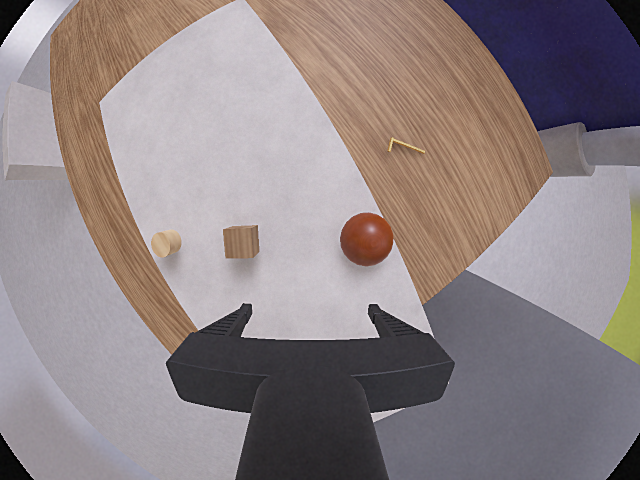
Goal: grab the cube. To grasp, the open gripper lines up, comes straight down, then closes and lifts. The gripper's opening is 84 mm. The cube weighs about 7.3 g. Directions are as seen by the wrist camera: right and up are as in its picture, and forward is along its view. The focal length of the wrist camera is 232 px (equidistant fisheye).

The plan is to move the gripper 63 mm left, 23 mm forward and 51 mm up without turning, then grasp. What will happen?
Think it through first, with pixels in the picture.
Open fingertips: [191, 238] and [284, 239]
Their height above the table: 9 mm
Way in: clear.
The fingers overlap it by 15 mm from their tips.
Width at the pads: 22 mm
Once gripped, the pads press on it head-on.
Weight: about 7.3 g
Center of mass: [242, 241], 1 mm horizontally from the middle of where it's gripped
The pads can hold that.
Answer: It's held firmly, and lifts cleanly.

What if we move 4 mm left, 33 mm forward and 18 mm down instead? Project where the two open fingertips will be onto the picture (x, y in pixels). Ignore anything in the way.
[258, 317] and [354, 318]

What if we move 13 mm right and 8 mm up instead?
[269, 298] and [385, 298]

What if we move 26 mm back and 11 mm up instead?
[239, 304] and [376, 304]

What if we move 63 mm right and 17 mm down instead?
[340, 332] and [441, 323]
